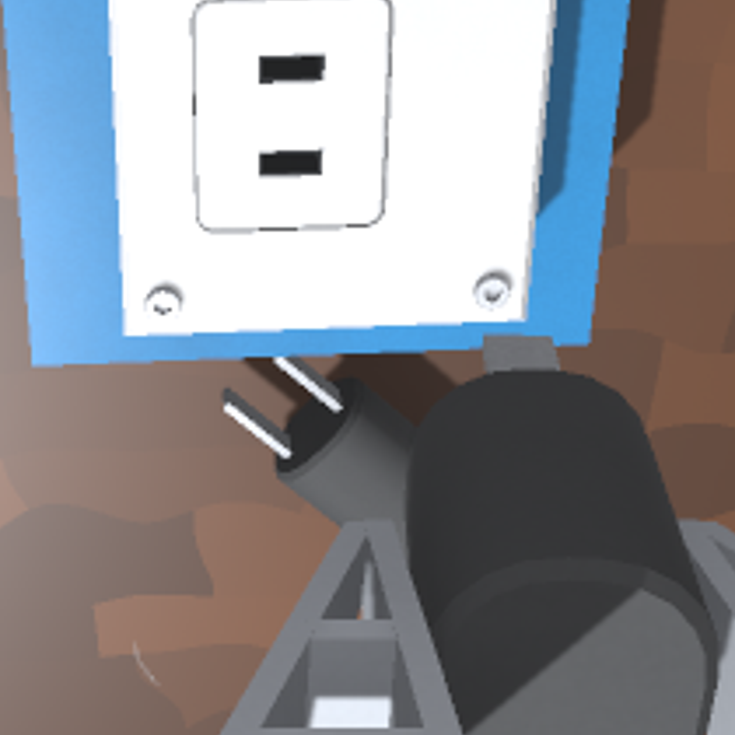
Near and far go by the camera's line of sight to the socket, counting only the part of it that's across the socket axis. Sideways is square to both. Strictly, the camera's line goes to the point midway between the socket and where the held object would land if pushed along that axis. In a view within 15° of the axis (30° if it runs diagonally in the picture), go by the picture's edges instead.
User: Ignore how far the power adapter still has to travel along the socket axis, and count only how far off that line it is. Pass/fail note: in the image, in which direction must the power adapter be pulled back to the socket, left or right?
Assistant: Left
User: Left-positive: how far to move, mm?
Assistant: 13.3 mm
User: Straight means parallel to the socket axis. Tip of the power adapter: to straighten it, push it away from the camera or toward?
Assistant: Toward
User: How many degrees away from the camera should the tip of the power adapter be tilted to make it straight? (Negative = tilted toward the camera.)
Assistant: -6°
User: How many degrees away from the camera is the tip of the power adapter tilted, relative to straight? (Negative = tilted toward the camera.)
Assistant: 6°
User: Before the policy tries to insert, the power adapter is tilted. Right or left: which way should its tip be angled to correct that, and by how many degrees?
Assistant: Left, 5 degrees
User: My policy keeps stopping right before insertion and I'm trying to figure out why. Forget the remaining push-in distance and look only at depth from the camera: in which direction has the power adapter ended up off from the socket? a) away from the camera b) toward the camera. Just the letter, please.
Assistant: a
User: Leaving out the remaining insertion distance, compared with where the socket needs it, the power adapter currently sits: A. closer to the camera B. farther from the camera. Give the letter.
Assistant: B
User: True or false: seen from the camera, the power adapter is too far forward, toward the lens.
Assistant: False
